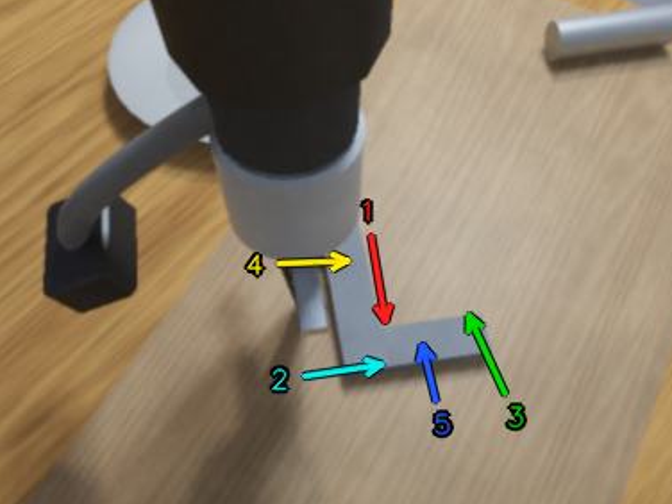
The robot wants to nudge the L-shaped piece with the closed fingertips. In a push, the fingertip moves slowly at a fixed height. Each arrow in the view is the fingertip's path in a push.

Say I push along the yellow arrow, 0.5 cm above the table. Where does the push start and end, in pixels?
From (279, 263) to (347, 260)

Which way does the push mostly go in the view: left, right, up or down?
right

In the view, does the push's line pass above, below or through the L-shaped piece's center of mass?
Above it

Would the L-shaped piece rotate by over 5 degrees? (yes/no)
yes
